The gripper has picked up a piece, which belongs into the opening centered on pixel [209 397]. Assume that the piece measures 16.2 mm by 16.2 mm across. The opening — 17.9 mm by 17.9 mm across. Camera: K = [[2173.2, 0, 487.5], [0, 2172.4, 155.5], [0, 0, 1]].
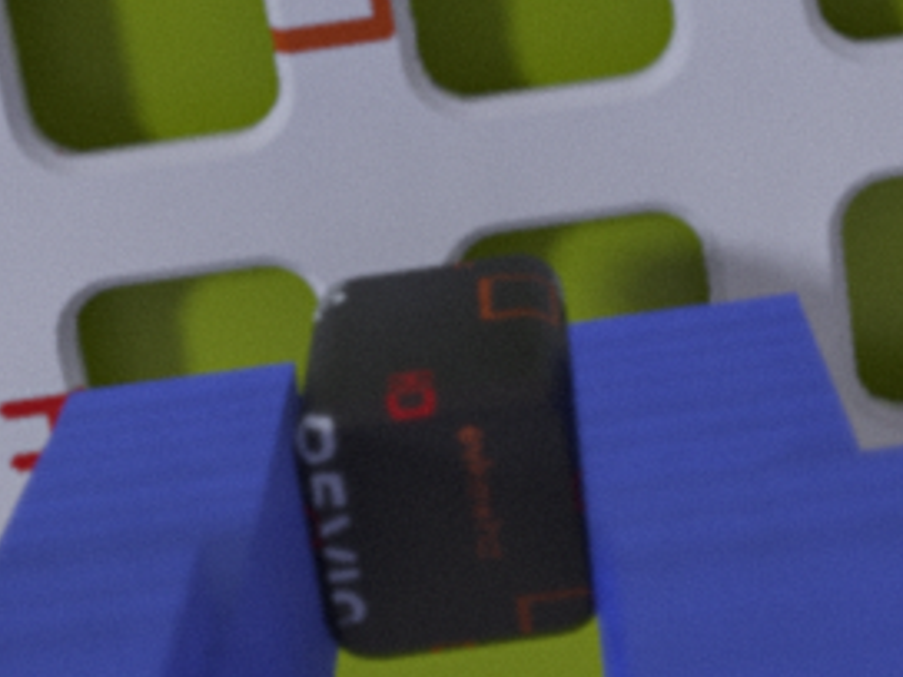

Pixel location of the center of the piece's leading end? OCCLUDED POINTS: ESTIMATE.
(451, 375)

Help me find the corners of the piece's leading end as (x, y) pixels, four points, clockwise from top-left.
(326, 290), (543, 259), (573, 458), (362, 488)

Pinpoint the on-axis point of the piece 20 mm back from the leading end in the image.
(450, 511)

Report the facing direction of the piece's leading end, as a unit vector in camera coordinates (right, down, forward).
[-0.01, -0.29, 0.96]

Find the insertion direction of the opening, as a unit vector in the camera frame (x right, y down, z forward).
[0.00, -0.29, 0.96]

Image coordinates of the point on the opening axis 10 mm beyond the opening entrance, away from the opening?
(191, 456)

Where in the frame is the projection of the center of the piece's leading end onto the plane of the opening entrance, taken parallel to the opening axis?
(453, 315)

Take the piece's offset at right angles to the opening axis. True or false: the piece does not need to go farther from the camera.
False

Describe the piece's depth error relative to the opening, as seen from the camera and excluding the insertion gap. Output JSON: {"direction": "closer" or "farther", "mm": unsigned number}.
{"direction": "closer", "mm": 9.3}

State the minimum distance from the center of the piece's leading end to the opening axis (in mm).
18.6 mm
